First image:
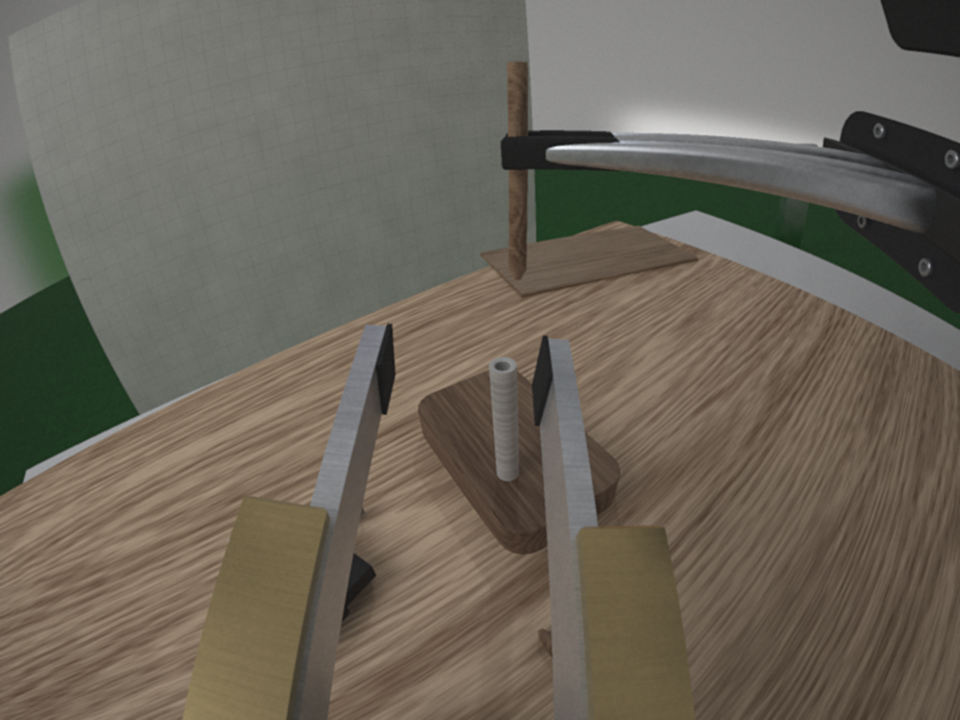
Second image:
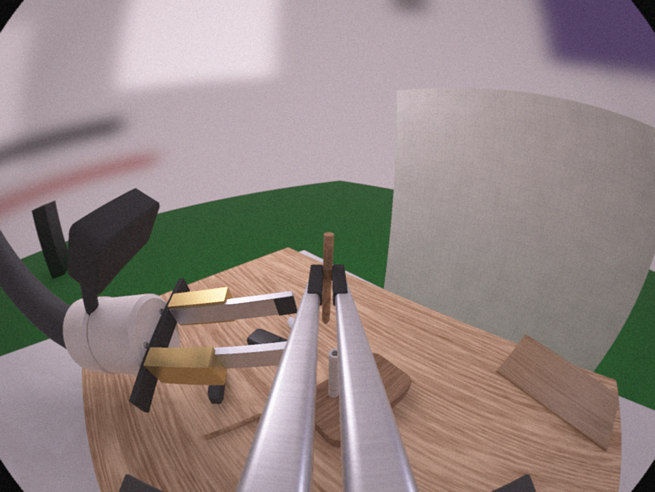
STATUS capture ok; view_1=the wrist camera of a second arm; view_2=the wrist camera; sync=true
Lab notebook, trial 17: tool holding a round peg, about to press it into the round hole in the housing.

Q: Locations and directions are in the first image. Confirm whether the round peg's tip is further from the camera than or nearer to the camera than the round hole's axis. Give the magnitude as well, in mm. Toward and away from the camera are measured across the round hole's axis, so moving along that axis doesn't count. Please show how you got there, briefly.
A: The first image: tip at (517, 278), round hole at (502, 365)
The second image: tip at (325, 323), round hole at (335, 353)
Let g be the gap along the axis, d the offset away from the first image's camera, and s the offset to the right in the first image
s ≈ 5.3 mm
In the first image it looks 22.5 mm out along the axis: 0.8 g + 0.59 d - 0.01 s = 22.5
In the second image it looks -5.9 mm across the axis (right is positive): 0.99 d + 0.16 s = -5.9
Solving: g = 33.2 mm, d = -6.8 mm
=> Nearer, 6.8 mm
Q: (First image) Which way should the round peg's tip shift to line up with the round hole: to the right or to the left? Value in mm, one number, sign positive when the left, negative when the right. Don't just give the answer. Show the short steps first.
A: Tip at (517, 278), round hole at (502, 365)
Gap along the axis ≈ 33.3 mm
Pushed straight in, it lands at (520, 377)
Its miss has a component of 17.1 px to the right
Scale that way ≈ 3.22 px/mm
Offset = 17.1 / 3.22 = 5.3 mm
=> 5.3
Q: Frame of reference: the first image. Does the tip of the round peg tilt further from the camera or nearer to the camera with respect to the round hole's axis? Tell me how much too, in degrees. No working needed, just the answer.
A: Nearer, 1°
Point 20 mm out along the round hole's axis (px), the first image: (499, 310)
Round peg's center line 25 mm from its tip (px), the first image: (518, 185)
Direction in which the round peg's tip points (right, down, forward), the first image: [0.03, 0.82, 0.56]
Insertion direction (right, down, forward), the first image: [0.07, 0.81, 0.58]
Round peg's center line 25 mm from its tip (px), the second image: (326, 288)
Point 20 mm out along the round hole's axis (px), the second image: (335, 332)
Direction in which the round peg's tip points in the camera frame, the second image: [-0.03, 0.90, 0.43]
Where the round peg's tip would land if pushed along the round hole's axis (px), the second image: (325, 359)
